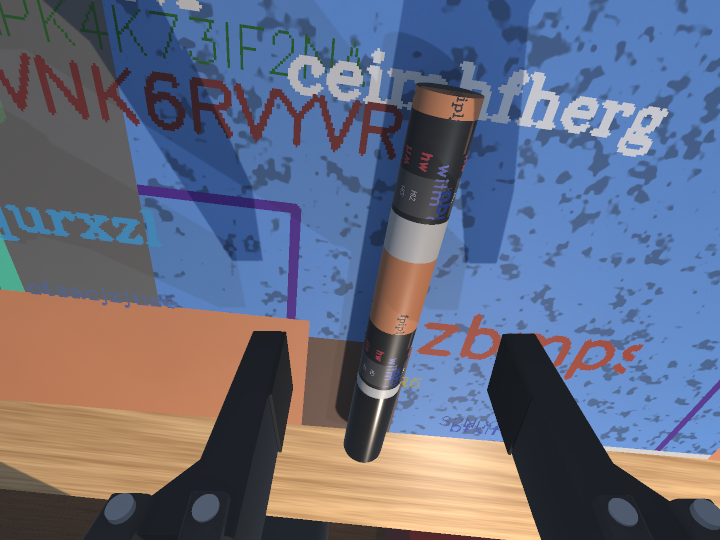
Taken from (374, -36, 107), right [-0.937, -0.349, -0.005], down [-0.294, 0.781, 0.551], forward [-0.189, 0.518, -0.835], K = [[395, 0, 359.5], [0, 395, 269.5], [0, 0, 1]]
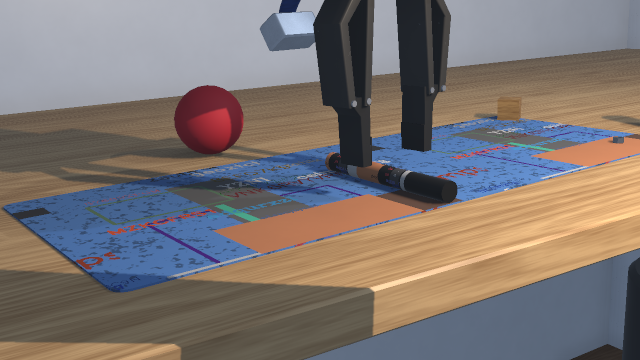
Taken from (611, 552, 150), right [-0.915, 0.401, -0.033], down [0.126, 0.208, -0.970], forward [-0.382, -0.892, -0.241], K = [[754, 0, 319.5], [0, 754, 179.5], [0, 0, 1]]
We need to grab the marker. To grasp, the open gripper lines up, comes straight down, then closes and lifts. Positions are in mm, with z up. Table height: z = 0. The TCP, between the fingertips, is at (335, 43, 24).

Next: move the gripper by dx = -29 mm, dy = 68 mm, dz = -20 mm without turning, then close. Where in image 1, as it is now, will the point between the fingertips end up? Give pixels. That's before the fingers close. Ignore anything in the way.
(389, 446)

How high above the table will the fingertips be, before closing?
4 mm

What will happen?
It's held firmly, and lifts cleanly.
